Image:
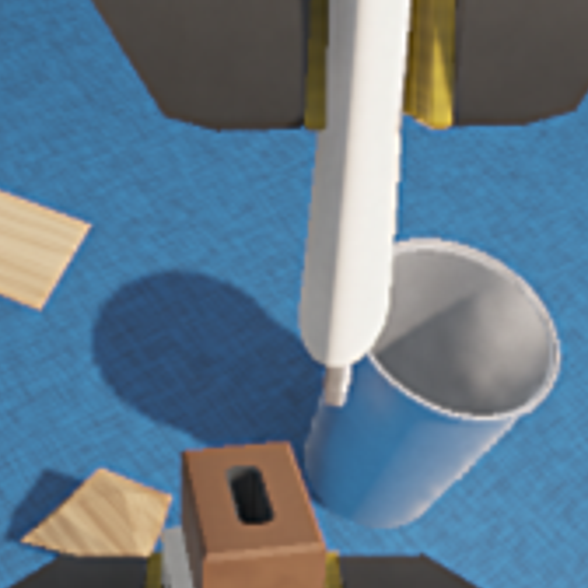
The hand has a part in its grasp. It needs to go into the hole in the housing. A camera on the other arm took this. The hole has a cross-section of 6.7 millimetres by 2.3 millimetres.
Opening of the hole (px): (249, 494)
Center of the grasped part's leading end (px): (337, 379)
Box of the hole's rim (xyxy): [226, 465, 273, 524]
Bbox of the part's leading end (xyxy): [322, 354, 352, 406]
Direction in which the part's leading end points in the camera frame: [-0.01, 0.79, 0.61]
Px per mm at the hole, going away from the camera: 8.4
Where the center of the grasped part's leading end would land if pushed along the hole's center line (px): (329, 485)
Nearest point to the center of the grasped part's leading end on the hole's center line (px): (252, 387)
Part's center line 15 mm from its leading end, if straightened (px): (351, 175)
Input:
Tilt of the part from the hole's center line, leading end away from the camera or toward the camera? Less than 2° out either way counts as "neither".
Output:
Away
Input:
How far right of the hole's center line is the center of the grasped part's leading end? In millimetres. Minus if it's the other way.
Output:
5.8
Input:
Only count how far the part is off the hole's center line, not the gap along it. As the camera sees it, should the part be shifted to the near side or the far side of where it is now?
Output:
the near side
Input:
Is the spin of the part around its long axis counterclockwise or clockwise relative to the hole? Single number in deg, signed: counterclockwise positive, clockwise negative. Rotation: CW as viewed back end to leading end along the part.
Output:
-21
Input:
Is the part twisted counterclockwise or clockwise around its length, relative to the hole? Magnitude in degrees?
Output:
21° clockwise
